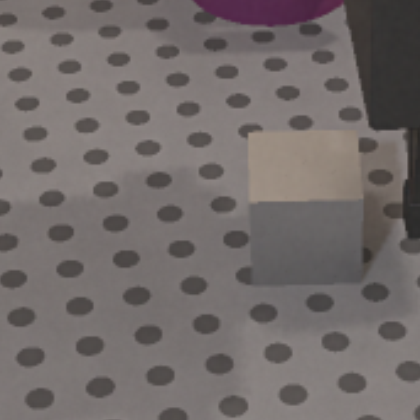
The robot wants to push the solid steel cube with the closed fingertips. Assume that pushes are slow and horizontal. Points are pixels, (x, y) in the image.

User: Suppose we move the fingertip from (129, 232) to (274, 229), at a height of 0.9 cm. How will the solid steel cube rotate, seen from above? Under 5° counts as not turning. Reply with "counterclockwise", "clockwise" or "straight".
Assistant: straight
